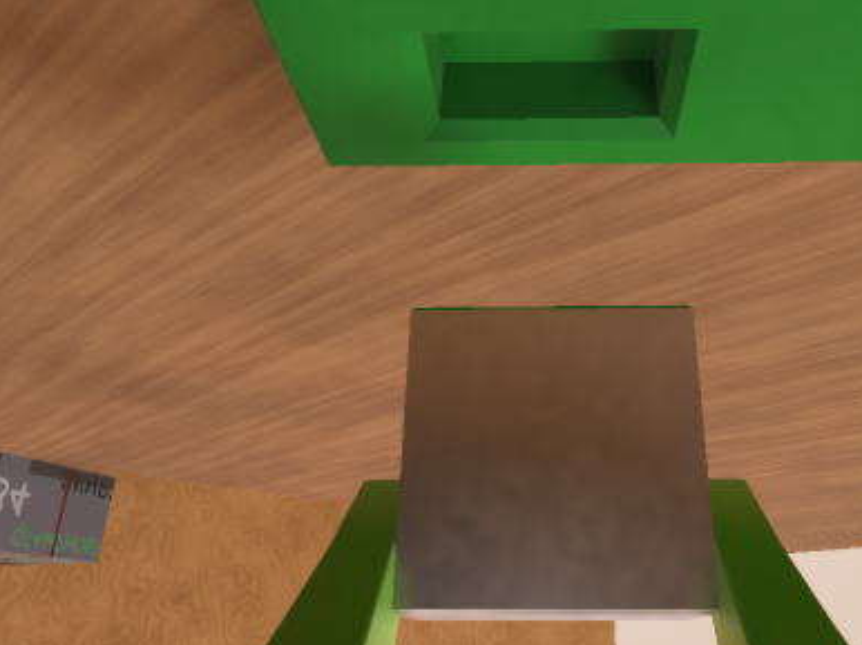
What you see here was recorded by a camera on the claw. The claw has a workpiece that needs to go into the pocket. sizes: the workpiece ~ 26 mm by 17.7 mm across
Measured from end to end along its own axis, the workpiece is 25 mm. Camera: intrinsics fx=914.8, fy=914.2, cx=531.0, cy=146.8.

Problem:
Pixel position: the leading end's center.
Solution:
(551, 333)
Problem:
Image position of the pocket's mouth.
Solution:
(548, 90)
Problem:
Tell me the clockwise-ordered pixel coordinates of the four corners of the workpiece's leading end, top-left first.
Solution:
(411, 306), (692, 303), (671, 357), (433, 359)
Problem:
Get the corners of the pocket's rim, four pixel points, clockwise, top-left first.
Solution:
(419, 43), (677, 40), (659, 131), (439, 133)
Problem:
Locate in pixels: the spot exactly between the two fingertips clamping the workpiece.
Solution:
(554, 500)
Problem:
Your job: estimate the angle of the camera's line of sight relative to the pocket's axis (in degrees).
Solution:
57
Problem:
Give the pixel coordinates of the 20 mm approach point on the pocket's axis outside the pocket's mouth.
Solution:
(550, 252)
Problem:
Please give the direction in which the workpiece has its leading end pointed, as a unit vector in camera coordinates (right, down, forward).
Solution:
[0.00, -0.88, 0.48]
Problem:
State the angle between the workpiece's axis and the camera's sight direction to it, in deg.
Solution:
73
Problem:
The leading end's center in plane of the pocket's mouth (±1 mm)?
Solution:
no
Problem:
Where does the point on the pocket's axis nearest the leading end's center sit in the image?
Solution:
(551, 329)
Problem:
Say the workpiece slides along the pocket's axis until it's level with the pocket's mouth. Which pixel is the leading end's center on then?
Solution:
(549, 97)
